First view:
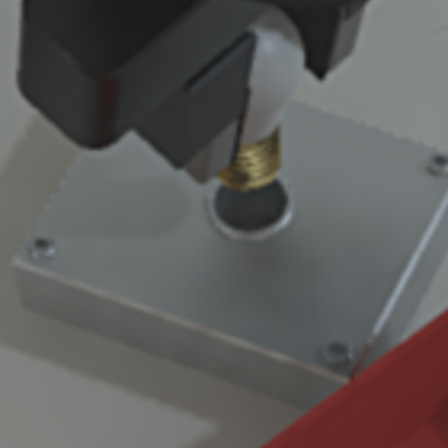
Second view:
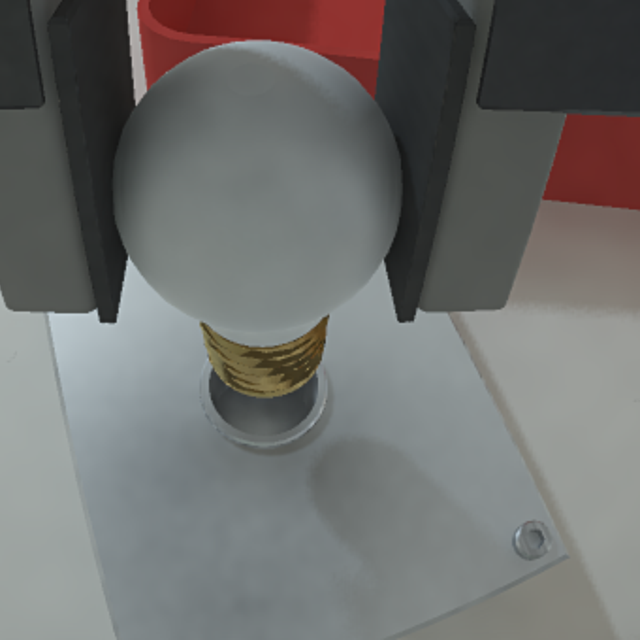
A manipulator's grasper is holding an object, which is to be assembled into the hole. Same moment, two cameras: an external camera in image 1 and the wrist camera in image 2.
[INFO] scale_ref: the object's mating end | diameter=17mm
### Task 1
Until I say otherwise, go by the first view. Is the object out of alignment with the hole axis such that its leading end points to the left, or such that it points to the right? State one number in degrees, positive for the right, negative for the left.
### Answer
-3
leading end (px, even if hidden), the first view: x=245, y=163
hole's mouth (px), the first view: x=250, y=201
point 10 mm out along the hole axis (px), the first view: x=246, y=175
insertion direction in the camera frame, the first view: [0.04, 0.51, 0.86]
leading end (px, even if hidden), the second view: x=265, y=345
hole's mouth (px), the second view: x=263, y=384
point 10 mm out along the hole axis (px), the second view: x=265, y=358
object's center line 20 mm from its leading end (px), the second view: x=261, y=269
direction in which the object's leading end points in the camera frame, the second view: [0.05, 0.63, 0.77]
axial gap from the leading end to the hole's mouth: 14.4 mm
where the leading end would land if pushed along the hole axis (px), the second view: x=262, y=384
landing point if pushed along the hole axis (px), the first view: x=250, y=200
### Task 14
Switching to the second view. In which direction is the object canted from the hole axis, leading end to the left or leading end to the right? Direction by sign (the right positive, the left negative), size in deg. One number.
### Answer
3
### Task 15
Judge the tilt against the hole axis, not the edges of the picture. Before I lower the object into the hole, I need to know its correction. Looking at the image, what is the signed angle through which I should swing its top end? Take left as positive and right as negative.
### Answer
-3°
